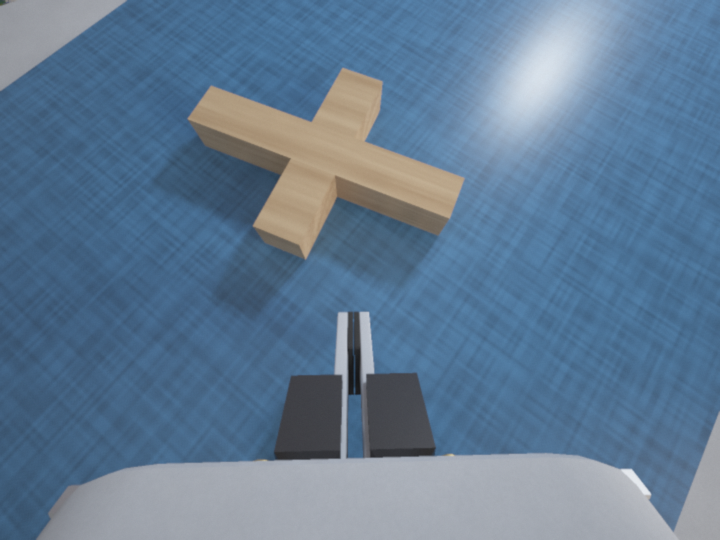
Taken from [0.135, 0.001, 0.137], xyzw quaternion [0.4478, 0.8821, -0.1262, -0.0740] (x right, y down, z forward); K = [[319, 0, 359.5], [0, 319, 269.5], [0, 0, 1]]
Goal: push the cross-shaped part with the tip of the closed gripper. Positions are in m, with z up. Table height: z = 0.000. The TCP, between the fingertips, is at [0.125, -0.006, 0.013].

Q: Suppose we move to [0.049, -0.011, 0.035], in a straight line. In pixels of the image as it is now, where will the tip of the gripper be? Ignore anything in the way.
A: [463, 153]

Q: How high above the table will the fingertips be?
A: 0.035 m

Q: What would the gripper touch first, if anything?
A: Nothing
